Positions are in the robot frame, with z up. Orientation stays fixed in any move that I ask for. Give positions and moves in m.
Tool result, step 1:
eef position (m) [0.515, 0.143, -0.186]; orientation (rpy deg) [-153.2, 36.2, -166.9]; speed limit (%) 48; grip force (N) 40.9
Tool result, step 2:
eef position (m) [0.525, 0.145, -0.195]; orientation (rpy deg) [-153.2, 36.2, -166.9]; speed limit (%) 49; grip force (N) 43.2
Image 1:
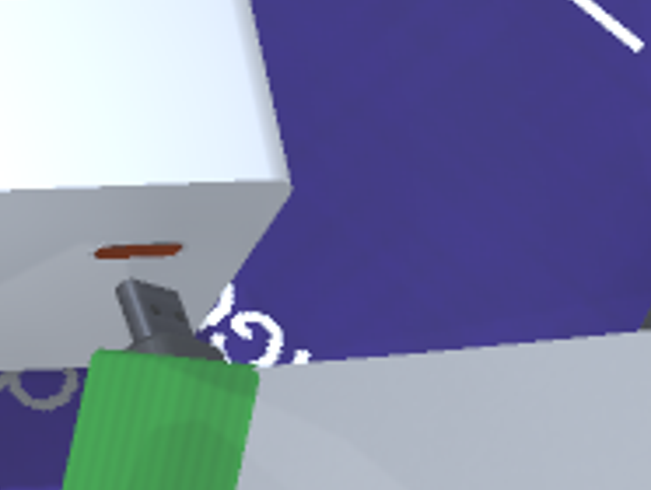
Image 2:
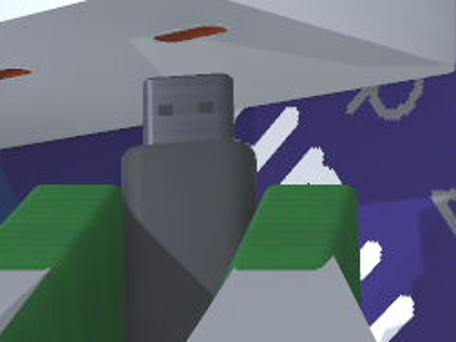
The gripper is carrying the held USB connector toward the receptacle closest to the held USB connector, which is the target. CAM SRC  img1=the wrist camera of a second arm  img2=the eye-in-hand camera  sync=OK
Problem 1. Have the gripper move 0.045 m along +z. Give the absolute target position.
[0.525, 0.145, -0.150]
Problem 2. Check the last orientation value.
[-153.2, 36.2, -166.9]
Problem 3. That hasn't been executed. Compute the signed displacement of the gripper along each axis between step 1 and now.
[0.010, 0.002, -0.009]
